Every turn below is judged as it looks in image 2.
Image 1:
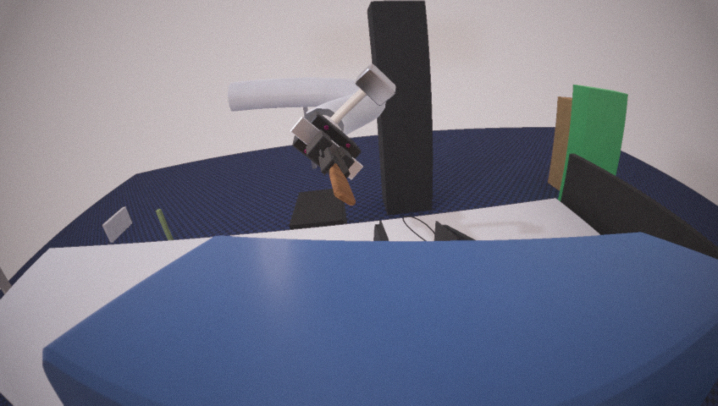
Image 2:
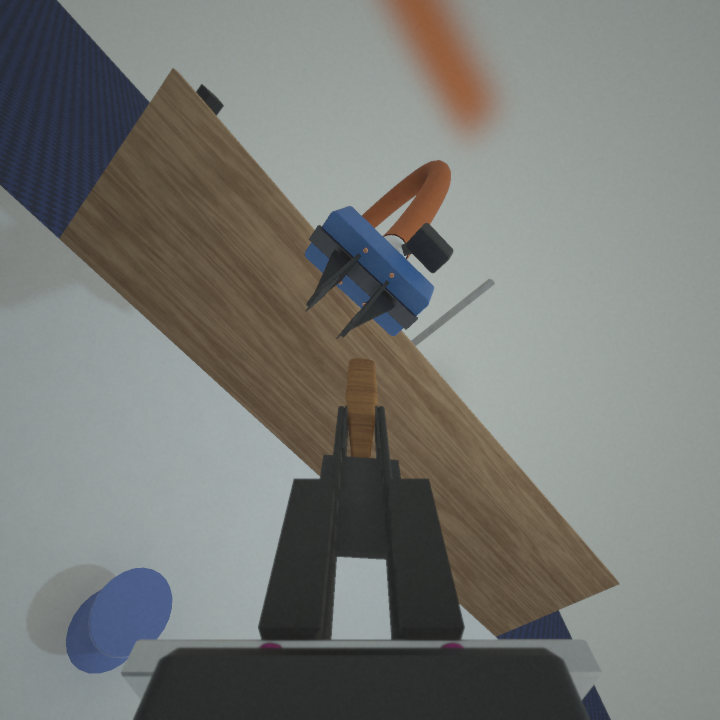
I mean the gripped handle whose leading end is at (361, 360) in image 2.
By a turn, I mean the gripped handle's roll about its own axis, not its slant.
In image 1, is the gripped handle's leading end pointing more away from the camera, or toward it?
toward

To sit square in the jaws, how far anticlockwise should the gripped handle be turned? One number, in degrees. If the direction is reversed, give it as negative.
5
